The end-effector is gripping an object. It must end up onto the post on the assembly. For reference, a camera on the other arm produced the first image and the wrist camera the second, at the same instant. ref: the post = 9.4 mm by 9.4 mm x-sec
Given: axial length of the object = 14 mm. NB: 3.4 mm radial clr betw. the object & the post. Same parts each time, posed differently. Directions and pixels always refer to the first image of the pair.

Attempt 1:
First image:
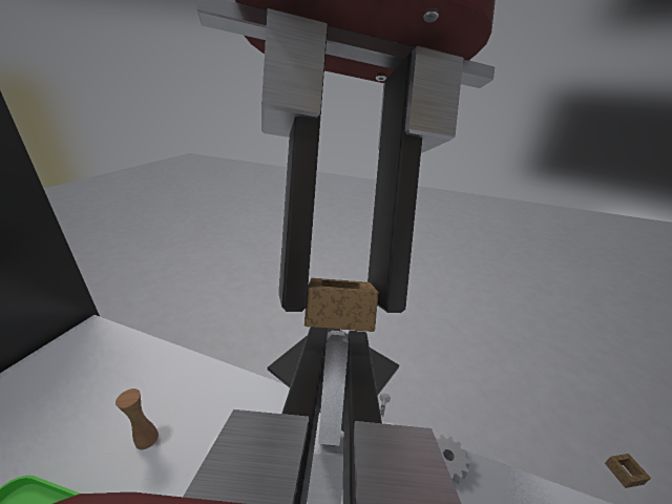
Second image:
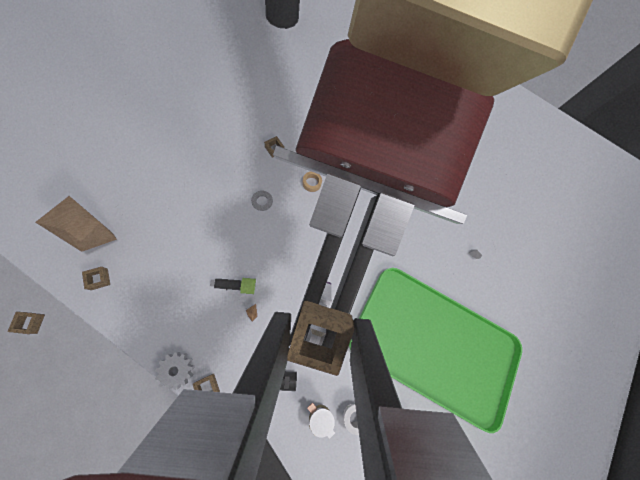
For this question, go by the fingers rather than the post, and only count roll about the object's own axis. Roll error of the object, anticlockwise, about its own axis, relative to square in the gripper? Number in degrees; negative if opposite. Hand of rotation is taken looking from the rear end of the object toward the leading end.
-13
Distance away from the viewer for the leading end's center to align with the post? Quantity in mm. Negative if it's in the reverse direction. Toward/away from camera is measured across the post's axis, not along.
+10.3
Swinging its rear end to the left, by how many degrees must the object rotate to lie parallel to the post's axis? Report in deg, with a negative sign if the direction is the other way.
0
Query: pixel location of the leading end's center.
(338, 319)
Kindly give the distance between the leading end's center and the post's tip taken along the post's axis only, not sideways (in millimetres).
9.0 mm

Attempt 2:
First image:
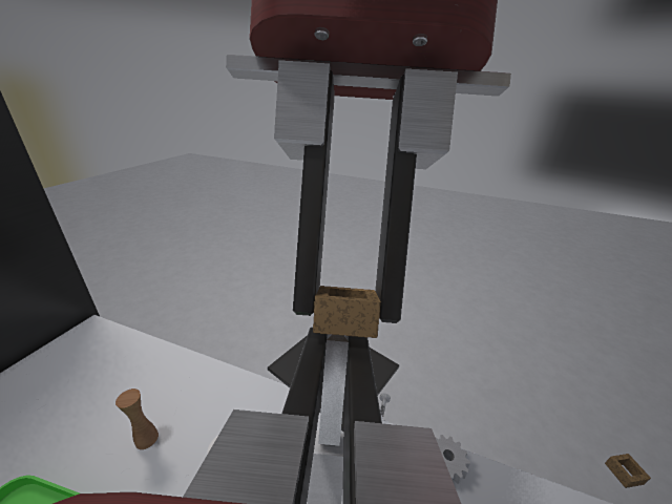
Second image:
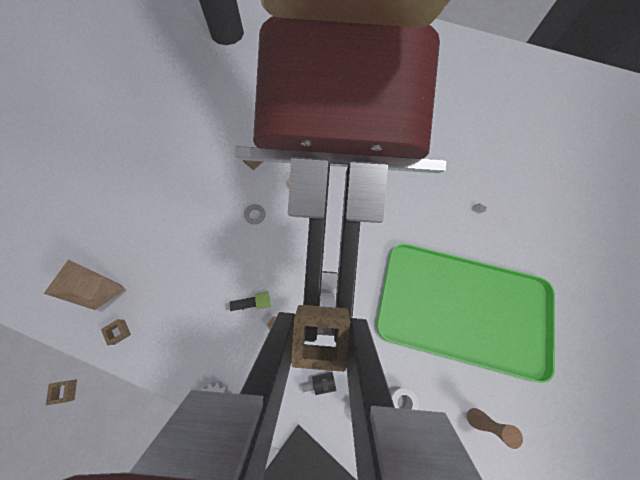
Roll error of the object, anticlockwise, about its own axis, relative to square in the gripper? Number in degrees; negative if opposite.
0
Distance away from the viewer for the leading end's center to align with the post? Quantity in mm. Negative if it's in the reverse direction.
+0.4
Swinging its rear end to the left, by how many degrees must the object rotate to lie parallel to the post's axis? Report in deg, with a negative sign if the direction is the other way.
0
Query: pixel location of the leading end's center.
(345, 325)
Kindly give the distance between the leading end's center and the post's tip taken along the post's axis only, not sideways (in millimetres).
3.7 mm

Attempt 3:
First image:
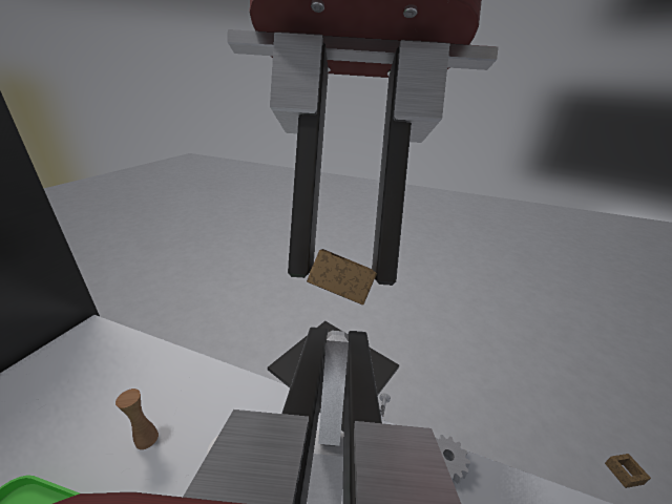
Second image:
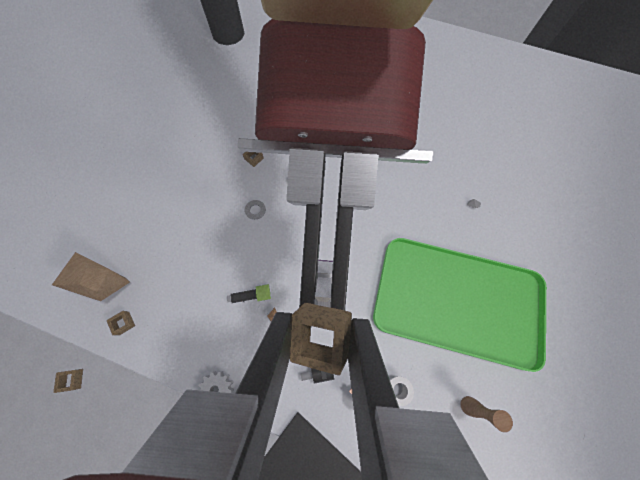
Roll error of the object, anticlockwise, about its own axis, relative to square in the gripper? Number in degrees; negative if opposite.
0
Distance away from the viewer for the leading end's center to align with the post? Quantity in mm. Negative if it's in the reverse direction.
-6.5
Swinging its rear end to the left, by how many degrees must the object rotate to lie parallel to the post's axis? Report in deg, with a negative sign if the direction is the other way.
+18
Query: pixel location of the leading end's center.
(335, 289)
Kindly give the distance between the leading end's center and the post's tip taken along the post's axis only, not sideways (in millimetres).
18.2 mm

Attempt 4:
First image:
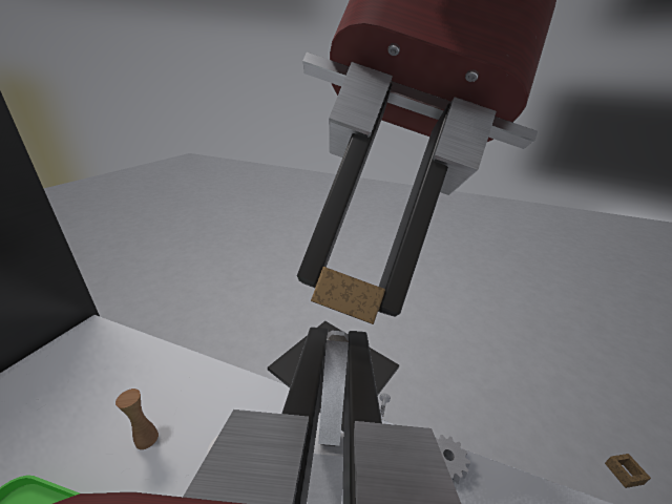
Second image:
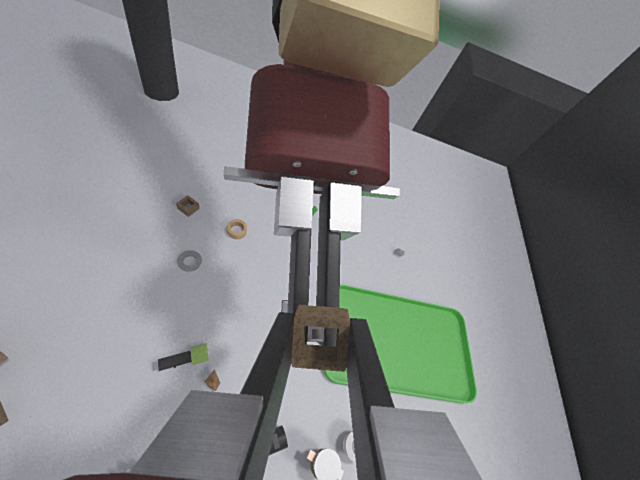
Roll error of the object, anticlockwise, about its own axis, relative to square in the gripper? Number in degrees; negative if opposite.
0
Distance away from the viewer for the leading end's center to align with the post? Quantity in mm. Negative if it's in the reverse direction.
+4.0
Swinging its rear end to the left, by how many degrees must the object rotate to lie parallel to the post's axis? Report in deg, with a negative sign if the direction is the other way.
+15
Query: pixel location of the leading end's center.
(340, 311)
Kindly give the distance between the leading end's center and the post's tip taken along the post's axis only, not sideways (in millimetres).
10.7 mm
